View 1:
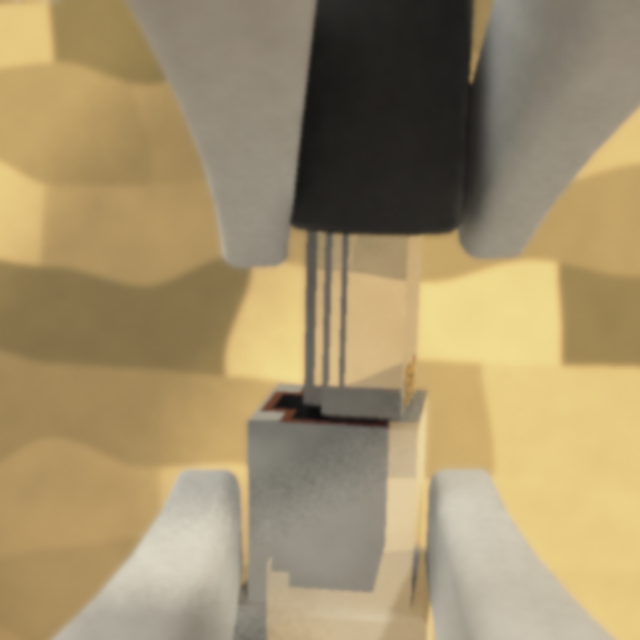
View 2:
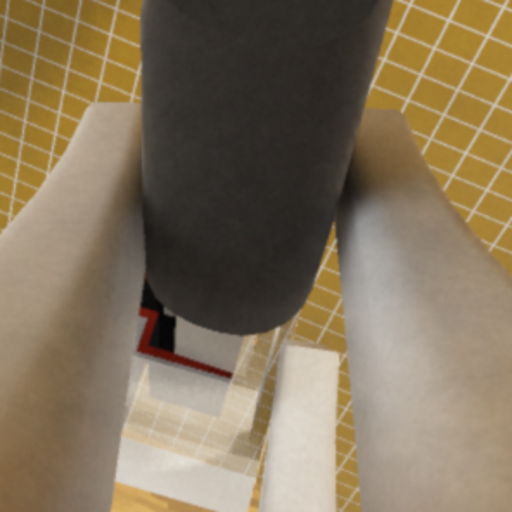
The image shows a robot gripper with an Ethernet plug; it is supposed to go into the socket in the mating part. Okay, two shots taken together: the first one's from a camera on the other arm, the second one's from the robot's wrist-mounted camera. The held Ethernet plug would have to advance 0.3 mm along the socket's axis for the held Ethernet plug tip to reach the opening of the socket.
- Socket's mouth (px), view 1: [343, 404]
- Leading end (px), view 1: [370, 404]
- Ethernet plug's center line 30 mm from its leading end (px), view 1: [383, 35]
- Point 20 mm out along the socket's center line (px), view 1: [347, 168]
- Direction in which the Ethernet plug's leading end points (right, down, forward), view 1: [-0.02, 0.96, 0.27]
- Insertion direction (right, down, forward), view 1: [-0.02, 0.95, 0.30]
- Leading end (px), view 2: [230, 308]
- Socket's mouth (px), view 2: [205, 295]
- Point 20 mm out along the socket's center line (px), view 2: [212, 198]
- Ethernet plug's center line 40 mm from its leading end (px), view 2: [262, 64]
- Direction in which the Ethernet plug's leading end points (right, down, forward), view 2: [-0.07, 0.53, 0.84]
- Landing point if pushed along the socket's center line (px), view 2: [229, 310]
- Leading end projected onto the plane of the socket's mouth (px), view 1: [370, 408]
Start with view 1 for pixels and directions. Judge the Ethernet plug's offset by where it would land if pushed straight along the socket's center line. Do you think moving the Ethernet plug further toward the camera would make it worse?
Yes
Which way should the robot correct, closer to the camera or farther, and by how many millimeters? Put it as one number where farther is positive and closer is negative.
+1 mm
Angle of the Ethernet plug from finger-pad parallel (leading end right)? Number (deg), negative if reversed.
-3
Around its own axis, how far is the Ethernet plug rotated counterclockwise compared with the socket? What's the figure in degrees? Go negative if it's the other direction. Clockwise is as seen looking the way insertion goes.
-2
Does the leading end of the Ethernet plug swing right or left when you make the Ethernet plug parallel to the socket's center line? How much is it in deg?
0°
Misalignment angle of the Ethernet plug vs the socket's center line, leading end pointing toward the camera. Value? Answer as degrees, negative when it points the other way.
1
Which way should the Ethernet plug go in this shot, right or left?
It should go left.
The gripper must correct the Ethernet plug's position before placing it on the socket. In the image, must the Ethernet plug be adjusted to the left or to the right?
To the left
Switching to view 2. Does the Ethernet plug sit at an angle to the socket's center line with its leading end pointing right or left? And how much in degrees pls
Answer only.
Left, 1°
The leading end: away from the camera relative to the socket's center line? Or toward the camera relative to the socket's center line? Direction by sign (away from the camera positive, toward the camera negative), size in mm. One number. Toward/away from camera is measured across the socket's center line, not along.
-1
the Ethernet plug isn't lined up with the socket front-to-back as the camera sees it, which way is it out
forward, toward the camera
